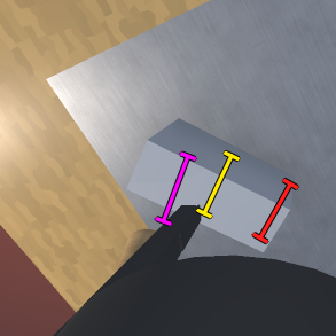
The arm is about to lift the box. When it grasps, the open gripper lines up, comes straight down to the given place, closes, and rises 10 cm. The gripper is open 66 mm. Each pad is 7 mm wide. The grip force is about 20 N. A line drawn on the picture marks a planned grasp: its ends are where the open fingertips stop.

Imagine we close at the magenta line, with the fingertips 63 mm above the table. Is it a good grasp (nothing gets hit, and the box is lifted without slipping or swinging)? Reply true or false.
false
